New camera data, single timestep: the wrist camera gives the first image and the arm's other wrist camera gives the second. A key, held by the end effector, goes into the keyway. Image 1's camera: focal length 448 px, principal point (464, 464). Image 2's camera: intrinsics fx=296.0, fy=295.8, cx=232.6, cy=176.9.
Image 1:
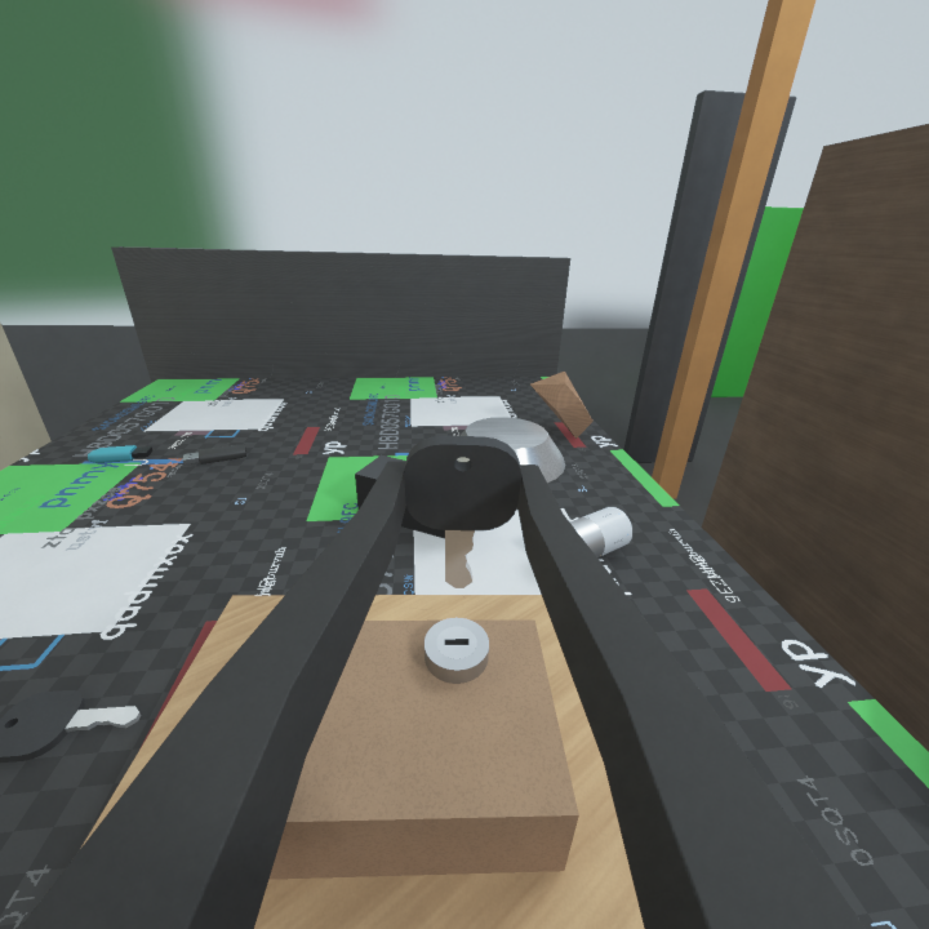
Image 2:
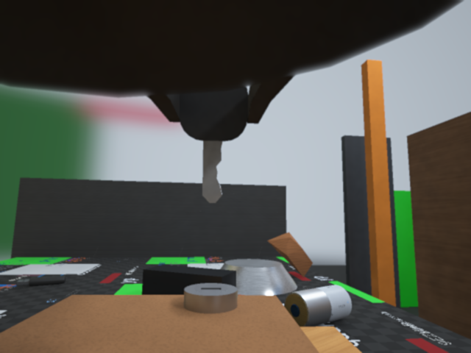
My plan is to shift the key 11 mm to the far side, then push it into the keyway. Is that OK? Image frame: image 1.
No. Tilt the key's top 12 degrees to the far side, pivoting on its bottom. Turn it 2 degrees counterclockwise, as seen from its top. Then make that move, and guide it straight in.
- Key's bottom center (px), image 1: (459, 585)
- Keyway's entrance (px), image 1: (456, 642)
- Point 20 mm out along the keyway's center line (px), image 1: (457, 598)
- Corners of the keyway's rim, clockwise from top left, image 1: (444, 639), (468, 639), (469, 645), (444, 645)
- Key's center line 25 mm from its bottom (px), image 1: (461, 524)
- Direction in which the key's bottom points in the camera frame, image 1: [-0.03, 0.78, 0.62]
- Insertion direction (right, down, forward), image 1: [-0.03, 0.89, 0.45]
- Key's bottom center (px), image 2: (212, 202)
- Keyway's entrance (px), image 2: (211, 288)
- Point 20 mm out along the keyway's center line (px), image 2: (212, 240)
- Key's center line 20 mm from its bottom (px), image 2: (213, 152)
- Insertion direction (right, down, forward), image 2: [-0.02, 0.99, -0.14]
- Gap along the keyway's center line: 36 mm
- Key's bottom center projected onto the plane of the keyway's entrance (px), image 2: (210, 295)
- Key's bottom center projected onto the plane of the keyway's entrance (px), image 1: (457, 670)
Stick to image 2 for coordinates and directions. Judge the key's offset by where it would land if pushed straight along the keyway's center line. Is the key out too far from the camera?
No
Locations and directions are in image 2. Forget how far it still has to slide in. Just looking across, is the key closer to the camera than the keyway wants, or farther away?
closer
